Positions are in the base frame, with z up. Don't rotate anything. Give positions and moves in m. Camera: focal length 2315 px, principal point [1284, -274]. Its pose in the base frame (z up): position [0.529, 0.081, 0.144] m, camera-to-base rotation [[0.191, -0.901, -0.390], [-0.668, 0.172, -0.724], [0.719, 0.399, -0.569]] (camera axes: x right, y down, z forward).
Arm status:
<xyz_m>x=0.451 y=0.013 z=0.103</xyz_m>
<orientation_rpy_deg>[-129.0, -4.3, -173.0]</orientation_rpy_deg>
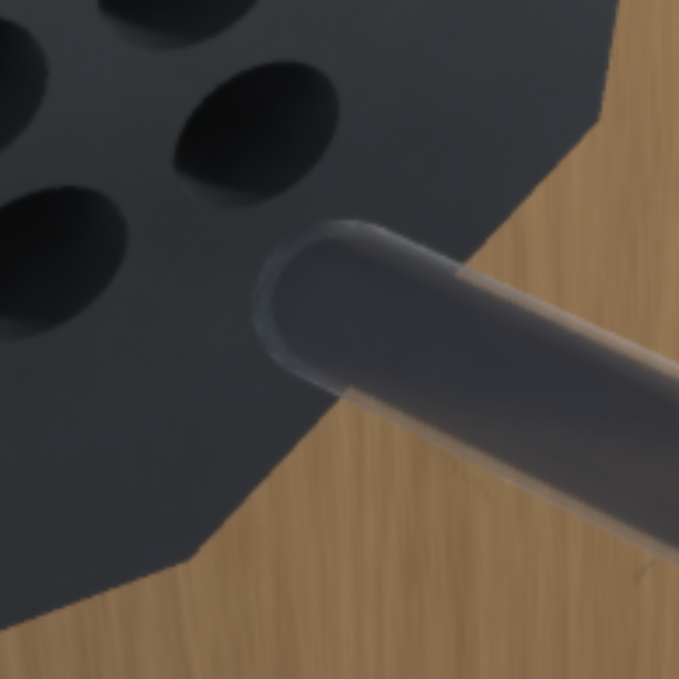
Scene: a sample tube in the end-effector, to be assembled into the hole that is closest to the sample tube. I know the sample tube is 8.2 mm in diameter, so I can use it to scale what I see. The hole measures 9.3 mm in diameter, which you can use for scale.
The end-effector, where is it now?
x=0.451 y=0.013 z=0.103

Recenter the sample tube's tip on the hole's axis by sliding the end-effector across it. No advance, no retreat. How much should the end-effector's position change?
x=0.003 y=-0.003 z=0.000
